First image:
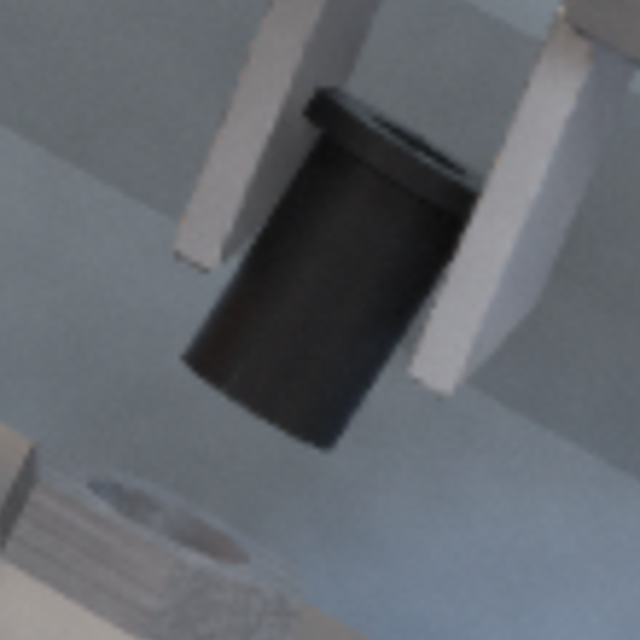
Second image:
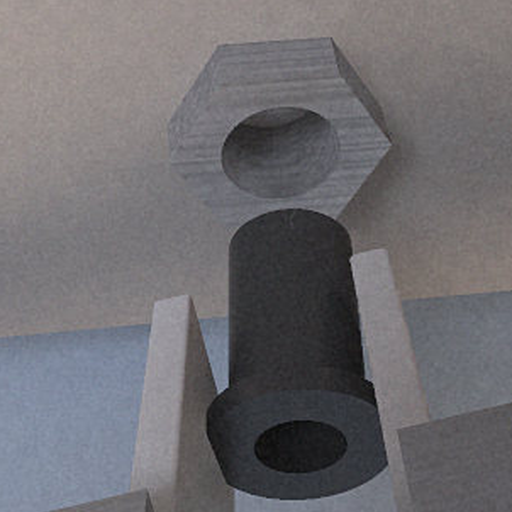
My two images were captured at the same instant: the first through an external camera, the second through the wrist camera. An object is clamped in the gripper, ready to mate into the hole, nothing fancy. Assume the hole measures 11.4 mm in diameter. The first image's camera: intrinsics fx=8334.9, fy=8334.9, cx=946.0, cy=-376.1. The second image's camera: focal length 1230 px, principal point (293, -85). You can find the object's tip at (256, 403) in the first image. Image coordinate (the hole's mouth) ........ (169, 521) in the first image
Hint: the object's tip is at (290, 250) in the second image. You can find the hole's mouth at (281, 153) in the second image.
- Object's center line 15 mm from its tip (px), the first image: (384, 199)
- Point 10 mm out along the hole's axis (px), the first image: (240, 377)
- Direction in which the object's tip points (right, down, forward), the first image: [-0.53, 0.85, 0.00]
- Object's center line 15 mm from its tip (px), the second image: (298, 400)
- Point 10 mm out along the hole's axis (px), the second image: (294, 231)
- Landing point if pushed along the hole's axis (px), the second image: (280, 185)
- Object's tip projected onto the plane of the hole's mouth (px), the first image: (196, 523)
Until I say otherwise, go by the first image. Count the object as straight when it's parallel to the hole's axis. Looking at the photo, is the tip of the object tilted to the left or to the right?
To the left.
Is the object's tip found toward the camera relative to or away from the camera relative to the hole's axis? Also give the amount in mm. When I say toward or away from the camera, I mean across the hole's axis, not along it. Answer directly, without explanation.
Away, 4 mm
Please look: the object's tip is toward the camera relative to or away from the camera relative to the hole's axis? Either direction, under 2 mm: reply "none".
Away
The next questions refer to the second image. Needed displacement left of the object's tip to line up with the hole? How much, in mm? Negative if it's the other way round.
-1
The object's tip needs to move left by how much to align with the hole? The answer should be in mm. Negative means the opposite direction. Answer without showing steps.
-1
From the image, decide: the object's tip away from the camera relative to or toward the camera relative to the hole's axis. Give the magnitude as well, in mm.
Away, 4 mm
